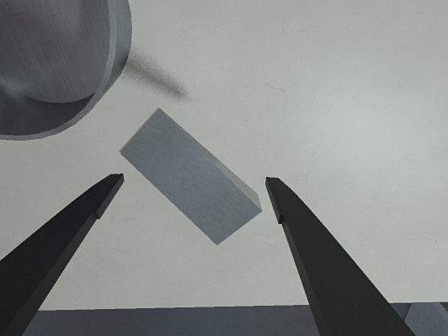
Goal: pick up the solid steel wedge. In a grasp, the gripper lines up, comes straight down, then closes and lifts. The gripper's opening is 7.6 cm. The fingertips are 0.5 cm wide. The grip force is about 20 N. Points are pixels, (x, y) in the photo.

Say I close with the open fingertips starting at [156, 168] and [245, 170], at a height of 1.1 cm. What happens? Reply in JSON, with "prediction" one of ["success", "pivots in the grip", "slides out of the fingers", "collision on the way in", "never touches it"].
{"prediction": "slides out of the fingers"}
